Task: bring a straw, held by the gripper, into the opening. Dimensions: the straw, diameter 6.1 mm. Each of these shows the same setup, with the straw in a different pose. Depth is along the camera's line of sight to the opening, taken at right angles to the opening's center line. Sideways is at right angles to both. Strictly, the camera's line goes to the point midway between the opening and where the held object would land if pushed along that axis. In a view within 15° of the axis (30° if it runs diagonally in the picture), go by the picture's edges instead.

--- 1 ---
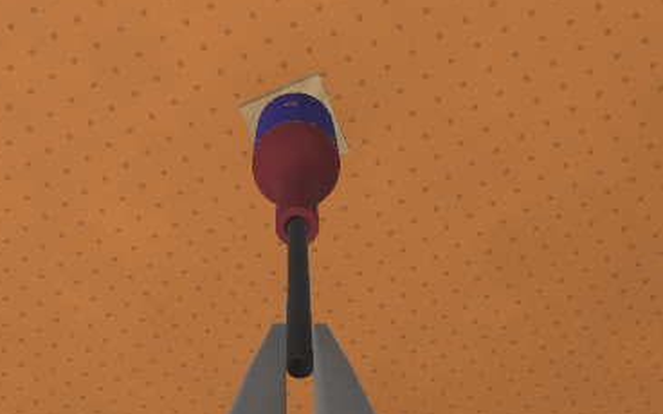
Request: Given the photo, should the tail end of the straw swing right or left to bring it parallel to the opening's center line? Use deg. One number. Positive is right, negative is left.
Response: 0

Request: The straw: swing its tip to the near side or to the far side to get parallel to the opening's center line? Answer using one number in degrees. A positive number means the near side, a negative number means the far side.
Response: 0

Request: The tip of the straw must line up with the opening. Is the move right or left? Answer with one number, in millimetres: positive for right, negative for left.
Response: 0.0

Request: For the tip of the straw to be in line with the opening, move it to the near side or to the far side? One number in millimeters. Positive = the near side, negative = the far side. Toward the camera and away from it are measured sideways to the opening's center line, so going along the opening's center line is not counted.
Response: 0.0

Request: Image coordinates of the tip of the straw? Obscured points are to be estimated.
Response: (297, 227)

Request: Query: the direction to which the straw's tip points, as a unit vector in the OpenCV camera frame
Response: [0.00, -0.46, 0.89]

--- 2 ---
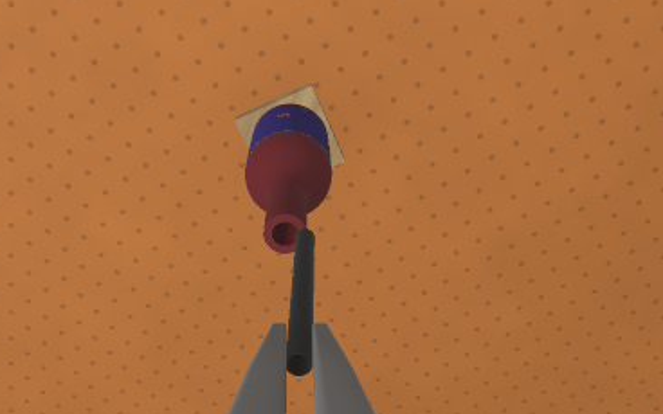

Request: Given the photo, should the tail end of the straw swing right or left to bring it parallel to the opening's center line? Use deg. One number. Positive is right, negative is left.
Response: 1

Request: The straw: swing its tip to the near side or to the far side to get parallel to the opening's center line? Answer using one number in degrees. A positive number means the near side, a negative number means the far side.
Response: 2

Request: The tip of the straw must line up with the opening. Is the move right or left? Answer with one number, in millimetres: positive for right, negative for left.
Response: -6.4

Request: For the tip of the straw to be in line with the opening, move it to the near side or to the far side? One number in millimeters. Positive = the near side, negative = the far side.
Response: 0.0

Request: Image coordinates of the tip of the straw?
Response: (305, 237)

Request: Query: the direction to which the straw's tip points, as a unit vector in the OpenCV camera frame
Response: [0.04, -0.41, 0.91]

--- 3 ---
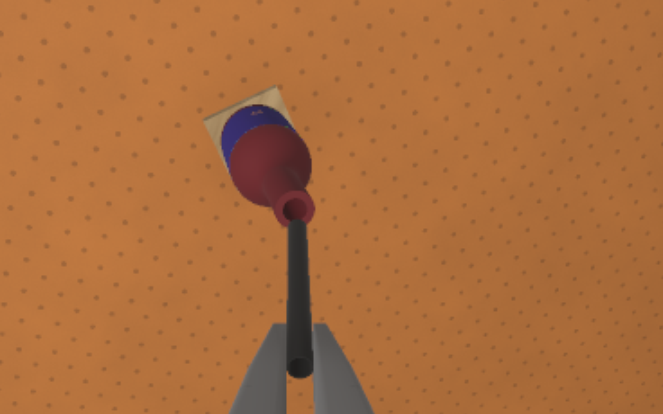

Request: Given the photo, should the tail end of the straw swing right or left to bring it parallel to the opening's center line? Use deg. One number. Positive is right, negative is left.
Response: 11

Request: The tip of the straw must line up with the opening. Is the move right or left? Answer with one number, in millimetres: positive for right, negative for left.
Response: 2.1

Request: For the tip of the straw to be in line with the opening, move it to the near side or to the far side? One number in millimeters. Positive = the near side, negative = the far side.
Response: -2.2

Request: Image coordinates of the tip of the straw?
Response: (297, 227)

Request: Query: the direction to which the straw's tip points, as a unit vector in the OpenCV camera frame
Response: [0.00, -0.46, 0.89]

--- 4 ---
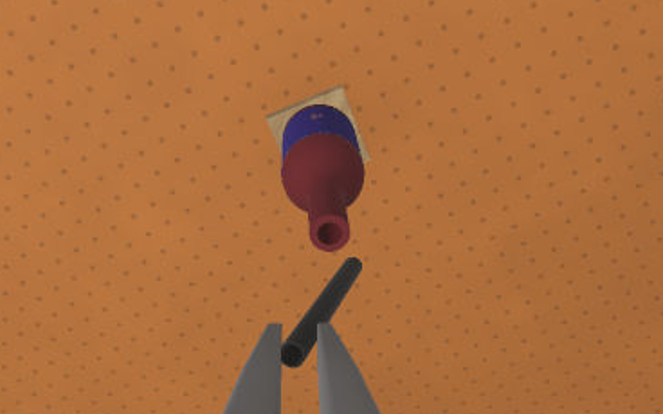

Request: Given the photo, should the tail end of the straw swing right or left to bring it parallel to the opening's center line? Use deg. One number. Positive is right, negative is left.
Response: 14

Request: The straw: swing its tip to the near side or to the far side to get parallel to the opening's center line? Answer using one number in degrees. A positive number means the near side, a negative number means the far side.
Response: 14

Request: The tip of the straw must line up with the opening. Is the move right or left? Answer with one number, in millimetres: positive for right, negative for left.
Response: -6.0

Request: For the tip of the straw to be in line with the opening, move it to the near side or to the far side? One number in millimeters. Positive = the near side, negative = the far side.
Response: 3.9

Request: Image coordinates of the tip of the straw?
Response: (352, 266)

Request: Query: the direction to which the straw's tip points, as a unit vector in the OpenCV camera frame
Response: [0.27, -0.26, 0.93]

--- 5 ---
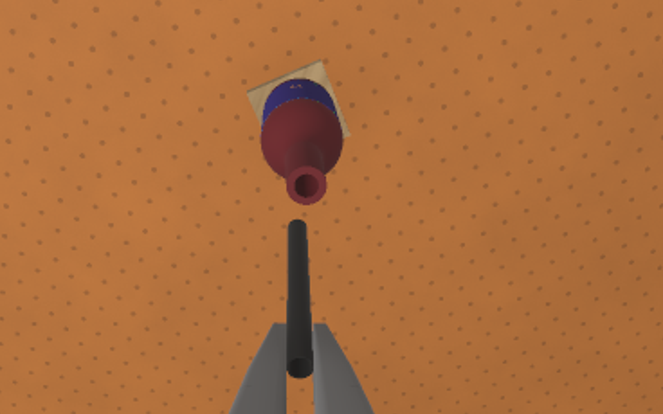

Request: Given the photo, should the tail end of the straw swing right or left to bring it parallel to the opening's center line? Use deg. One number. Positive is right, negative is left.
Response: 1

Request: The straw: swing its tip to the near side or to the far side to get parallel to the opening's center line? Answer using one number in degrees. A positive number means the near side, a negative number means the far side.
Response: -2

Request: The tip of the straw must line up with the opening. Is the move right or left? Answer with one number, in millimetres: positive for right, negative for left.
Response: 4.1

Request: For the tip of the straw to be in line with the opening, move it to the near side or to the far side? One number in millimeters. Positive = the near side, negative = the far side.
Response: 5.7

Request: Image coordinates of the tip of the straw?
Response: (297, 227)

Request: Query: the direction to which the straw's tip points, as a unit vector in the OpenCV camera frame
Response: [0.00, -0.46, 0.89]

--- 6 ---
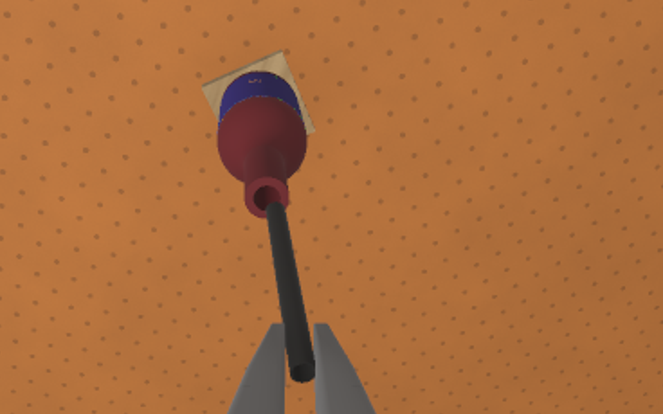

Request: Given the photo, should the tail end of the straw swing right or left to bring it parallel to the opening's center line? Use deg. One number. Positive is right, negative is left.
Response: -2

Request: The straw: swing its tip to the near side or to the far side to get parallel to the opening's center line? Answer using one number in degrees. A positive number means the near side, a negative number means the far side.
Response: -7

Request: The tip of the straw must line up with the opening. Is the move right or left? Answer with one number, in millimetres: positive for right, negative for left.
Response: -2.3

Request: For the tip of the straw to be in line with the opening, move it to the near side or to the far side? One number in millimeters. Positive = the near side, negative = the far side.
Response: 4.1

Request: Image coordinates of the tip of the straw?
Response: (275, 210)

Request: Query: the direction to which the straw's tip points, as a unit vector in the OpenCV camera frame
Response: [-0.10, -0.55, 0.83]

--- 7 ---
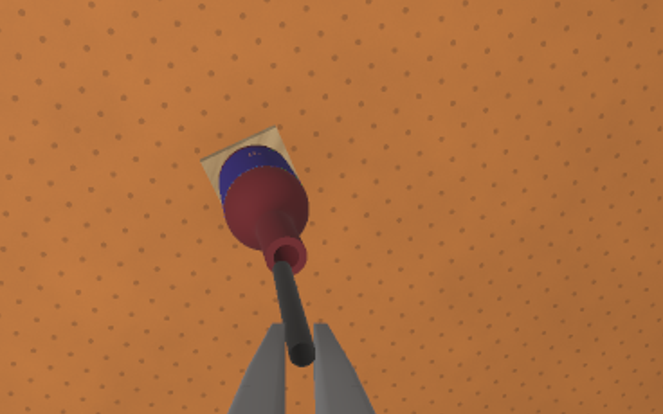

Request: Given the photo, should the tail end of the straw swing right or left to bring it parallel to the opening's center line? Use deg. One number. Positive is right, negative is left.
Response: 2

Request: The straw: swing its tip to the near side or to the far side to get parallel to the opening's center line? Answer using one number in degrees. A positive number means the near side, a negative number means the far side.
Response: 8

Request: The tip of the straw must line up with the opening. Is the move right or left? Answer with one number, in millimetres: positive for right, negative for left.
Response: 2.9

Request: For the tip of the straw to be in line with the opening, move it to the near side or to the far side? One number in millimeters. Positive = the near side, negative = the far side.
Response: 2.2

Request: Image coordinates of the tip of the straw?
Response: (281, 270)

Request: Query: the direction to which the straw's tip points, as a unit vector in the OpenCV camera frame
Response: [-0.07, -0.24, 0.97]

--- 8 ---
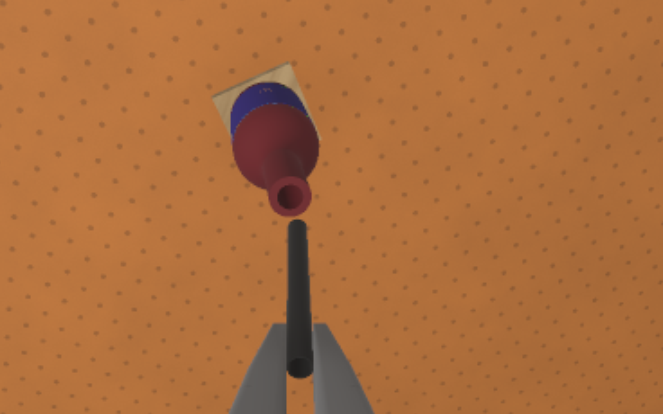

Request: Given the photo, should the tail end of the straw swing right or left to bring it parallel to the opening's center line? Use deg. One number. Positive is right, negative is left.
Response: 6

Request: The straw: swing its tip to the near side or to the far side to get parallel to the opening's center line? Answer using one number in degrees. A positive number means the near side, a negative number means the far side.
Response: -1

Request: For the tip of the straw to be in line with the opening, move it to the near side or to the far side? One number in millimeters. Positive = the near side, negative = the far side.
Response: 7.3

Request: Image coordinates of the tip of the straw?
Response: (297, 227)

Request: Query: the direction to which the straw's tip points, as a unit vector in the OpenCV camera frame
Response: [0.00, -0.46, 0.89]
